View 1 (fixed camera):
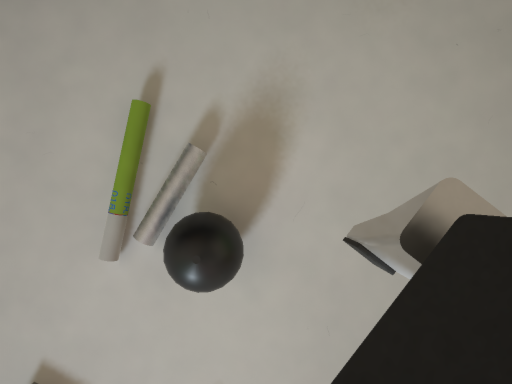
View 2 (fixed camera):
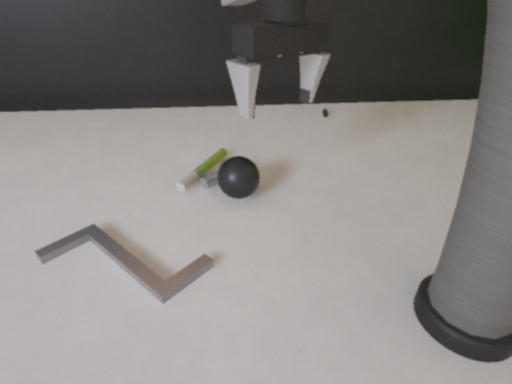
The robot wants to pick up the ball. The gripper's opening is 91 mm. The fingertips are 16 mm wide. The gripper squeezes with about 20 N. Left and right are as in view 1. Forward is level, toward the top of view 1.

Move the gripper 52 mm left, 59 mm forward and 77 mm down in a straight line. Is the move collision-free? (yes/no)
yes
